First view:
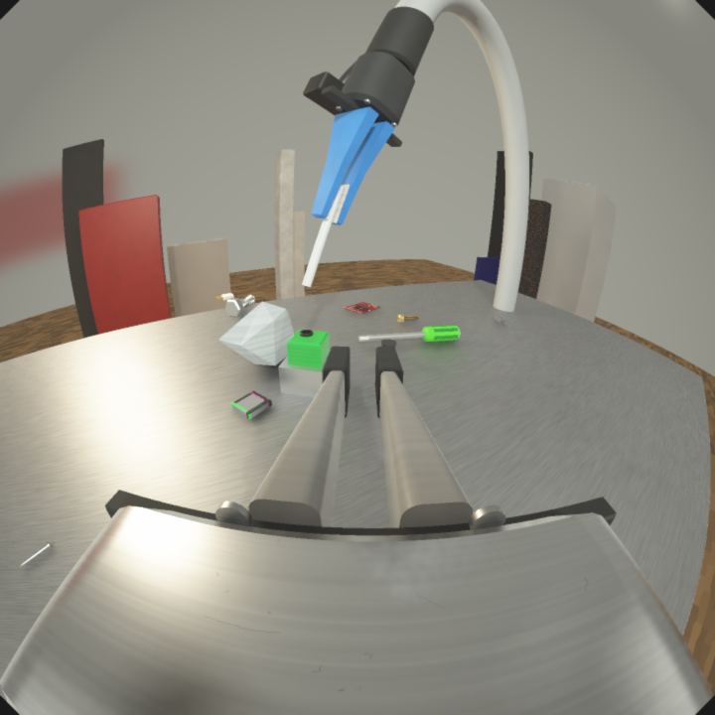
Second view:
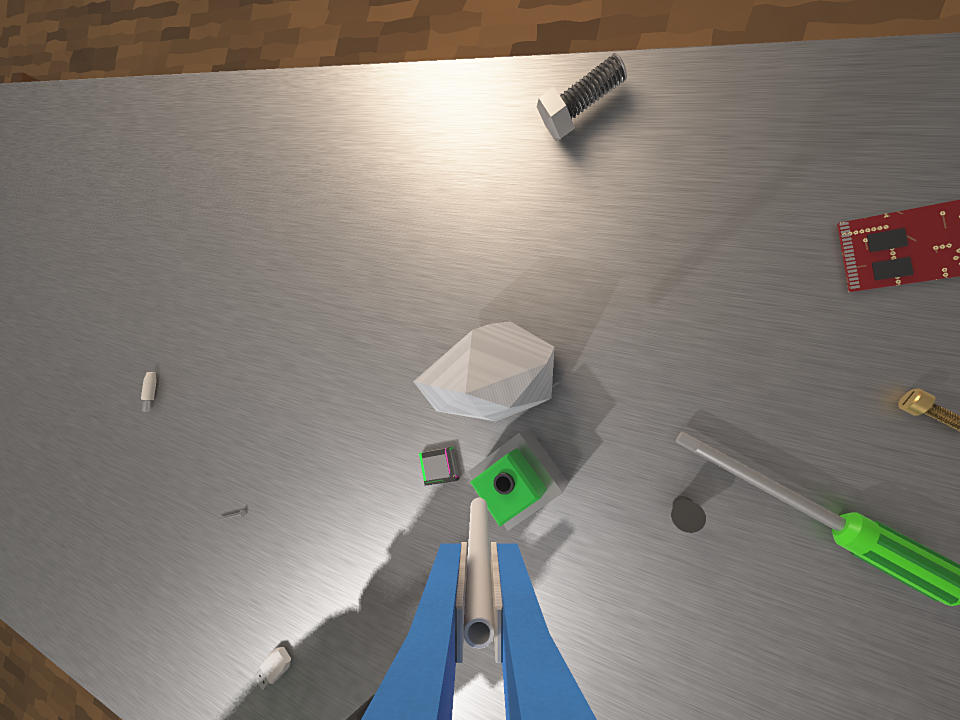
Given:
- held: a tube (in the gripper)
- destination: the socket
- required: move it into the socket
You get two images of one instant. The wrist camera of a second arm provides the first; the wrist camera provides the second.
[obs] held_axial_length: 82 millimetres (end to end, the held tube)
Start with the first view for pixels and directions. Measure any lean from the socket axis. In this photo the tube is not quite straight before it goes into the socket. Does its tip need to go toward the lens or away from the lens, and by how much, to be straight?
Away from the lens, 10°
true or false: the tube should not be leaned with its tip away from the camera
false
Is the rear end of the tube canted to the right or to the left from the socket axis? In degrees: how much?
right, 18 degrees
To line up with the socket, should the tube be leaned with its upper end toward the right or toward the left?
Its upper end should be leaned toward the left.
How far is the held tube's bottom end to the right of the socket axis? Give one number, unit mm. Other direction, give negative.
+0.7
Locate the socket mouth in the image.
(306, 331)
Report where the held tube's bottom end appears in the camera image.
(306, 285)
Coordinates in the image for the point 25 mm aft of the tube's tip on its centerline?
(316, 254)
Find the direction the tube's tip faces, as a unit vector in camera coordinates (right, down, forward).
[-0.31, 0.92, 0.23]
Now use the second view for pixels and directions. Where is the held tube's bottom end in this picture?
(479, 505)
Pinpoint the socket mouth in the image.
(503, 484)
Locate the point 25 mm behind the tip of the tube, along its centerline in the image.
(479, 529)
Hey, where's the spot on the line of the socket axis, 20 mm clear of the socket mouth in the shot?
(491, 494)
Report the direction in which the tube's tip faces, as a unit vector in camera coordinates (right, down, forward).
[0.00, 0.00, 1.00]
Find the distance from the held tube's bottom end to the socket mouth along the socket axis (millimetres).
38.2 mm
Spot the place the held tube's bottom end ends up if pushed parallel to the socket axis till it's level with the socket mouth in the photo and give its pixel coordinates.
(504, 484)
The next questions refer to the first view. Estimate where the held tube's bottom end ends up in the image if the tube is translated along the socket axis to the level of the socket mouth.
(307, 331)
